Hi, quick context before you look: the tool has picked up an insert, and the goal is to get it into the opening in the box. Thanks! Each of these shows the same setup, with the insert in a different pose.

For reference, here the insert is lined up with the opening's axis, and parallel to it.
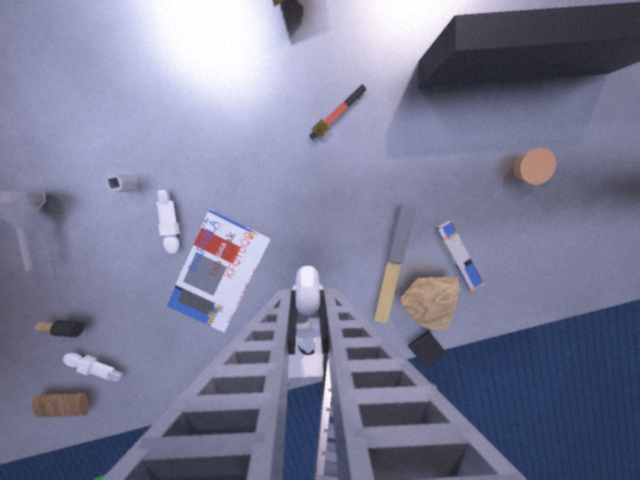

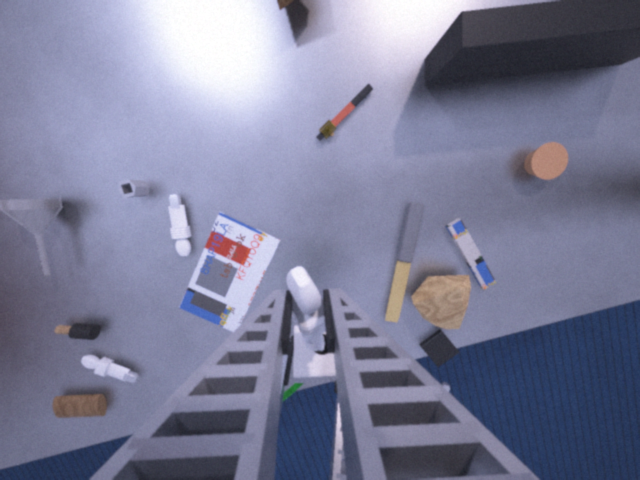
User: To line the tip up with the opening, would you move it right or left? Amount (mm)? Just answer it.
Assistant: right, 3.6 mm
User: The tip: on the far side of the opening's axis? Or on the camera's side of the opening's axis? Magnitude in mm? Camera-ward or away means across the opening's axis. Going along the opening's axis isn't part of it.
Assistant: camera's side, 0.5 mm
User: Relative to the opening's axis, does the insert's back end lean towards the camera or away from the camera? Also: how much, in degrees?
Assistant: 0 degrees
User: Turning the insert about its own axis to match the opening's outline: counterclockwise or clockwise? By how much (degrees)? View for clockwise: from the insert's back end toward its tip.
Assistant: clockwise, 27 degrees
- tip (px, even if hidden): (315, 341)

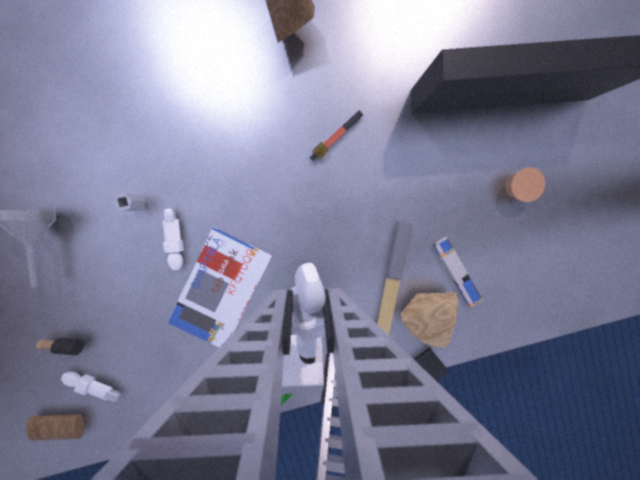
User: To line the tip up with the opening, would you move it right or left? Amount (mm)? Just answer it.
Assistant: right, 1.0 mm
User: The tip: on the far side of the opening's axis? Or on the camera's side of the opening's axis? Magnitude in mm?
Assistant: camera's side, 1.7 mm
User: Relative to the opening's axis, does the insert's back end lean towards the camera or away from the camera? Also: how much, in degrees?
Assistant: 0 degrees
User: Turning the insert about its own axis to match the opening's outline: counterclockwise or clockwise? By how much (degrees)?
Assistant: clockwise, 16 degrees
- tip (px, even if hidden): (307, 348)

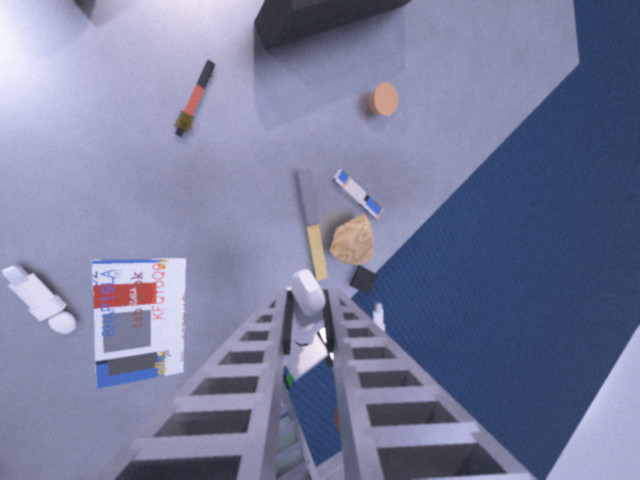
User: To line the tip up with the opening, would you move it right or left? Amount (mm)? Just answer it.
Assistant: right, 1.0 mm
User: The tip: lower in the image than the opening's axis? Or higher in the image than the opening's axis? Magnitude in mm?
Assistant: lower, 1.6 mm
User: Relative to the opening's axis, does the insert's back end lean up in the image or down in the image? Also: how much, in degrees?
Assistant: up, 1 degree
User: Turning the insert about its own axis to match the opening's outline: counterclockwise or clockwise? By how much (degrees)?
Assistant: counterclockwise, 6 degrees
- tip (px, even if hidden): (302, 334)

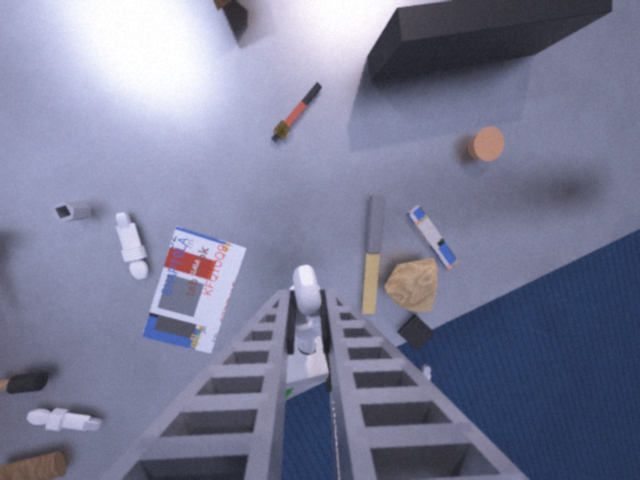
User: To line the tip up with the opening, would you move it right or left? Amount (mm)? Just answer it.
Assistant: 0.0 mm
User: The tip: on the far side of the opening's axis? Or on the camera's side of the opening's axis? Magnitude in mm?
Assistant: 0.0 mm
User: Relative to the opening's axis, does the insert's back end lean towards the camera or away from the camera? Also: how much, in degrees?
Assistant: 0 degrees
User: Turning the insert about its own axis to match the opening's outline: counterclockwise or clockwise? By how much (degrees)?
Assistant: 0 degrees
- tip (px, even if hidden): (308, 343)

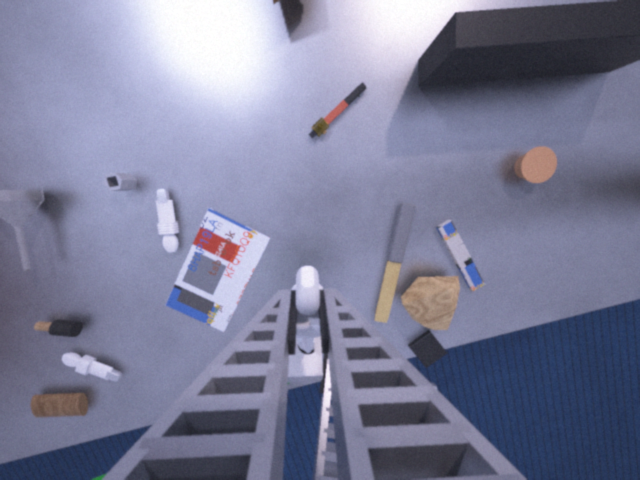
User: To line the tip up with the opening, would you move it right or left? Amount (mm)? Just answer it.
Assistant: 0.0 mm
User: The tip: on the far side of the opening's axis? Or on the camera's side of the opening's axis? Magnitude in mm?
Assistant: 0.0 mm
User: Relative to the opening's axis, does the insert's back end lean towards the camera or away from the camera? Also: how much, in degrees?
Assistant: 0 degrees
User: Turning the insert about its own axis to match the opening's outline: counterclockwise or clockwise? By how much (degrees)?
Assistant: 0 degrees
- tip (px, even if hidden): (307, 341)

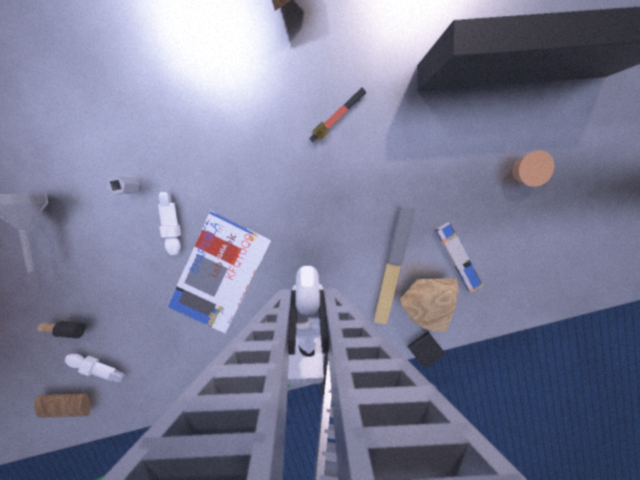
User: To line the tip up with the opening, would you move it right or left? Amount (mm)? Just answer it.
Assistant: 0.0 mm
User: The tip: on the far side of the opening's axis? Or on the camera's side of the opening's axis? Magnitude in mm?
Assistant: camera's side, 0.1 mm
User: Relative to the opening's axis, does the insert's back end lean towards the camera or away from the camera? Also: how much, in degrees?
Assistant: 0 degrees
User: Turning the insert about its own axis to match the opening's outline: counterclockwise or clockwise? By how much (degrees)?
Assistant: 0 degrees
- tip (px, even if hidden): (308, 341)

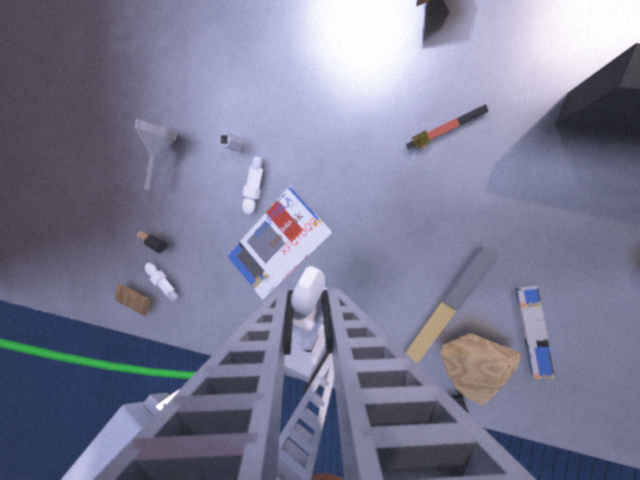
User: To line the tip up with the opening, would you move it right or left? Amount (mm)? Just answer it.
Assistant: left, 0.1 mm
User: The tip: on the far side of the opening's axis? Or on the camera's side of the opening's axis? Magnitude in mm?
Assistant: 0.0 mm
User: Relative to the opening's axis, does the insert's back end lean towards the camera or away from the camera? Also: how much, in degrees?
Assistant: 0 degrees
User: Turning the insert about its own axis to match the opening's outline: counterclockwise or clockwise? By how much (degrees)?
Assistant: 0 degrees
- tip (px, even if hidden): (309, 340)
